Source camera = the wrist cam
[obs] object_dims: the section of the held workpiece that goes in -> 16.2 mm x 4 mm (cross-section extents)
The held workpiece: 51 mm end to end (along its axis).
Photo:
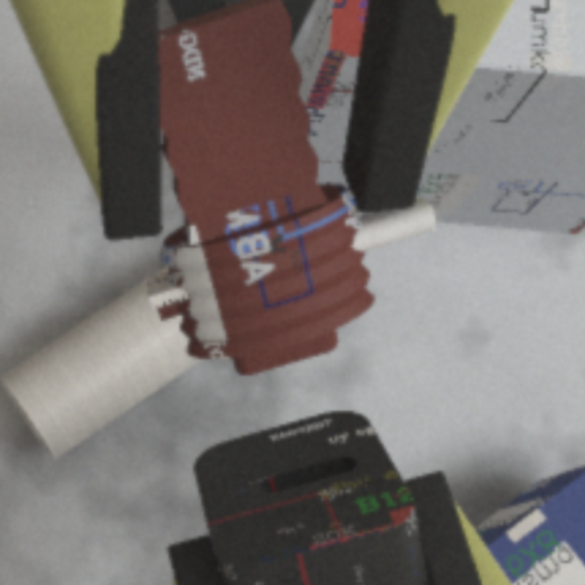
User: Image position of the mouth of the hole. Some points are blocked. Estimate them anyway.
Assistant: (308, 474)

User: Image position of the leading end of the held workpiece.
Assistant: (287, 358)

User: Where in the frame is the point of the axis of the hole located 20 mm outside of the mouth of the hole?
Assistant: (284, 377)

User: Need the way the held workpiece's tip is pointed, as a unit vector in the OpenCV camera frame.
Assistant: [0.30, 0.82, 0.48]

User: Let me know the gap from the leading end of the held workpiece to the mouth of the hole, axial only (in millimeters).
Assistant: 27 mm

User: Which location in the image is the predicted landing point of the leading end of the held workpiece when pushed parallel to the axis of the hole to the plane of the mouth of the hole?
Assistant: (320, 499)

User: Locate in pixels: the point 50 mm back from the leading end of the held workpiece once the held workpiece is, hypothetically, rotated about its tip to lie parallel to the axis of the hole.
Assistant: (209, 24)

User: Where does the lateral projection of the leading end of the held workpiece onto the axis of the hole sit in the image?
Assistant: (275, 338)

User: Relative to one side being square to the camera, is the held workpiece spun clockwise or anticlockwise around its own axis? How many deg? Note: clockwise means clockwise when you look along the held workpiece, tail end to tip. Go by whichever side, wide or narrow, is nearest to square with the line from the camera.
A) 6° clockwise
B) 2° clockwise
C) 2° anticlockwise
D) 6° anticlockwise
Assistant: D

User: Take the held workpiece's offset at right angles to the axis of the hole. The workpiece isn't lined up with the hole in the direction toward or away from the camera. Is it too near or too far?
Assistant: Too near

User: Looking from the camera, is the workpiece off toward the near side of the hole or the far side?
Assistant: Near side

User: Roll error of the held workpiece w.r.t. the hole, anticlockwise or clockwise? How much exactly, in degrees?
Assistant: 0°

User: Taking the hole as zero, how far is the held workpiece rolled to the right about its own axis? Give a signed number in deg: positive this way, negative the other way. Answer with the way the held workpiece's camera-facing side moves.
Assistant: 0
